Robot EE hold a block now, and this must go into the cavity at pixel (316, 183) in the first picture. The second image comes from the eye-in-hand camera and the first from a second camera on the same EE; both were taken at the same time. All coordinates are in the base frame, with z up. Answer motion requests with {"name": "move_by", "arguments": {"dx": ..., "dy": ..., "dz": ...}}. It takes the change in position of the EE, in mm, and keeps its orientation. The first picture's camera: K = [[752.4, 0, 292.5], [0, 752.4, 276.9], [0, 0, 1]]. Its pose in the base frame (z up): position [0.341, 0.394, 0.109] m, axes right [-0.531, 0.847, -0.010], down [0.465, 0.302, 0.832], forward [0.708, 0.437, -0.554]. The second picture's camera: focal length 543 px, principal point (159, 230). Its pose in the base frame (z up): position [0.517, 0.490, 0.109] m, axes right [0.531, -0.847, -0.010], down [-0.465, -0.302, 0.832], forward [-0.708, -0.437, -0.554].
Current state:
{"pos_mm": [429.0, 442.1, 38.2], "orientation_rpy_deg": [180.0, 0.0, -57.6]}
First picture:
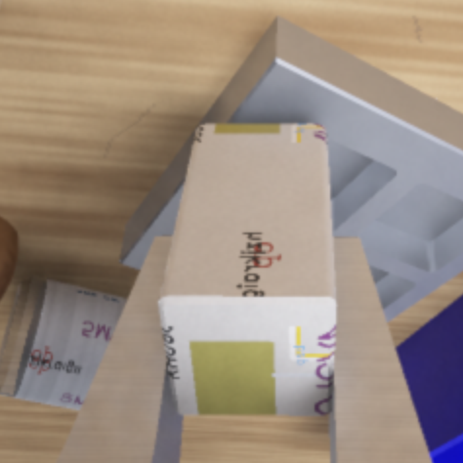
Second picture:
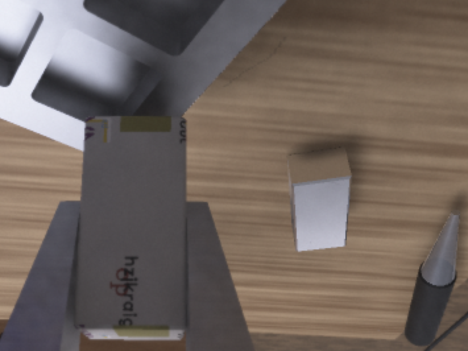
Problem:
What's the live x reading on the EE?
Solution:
429.0
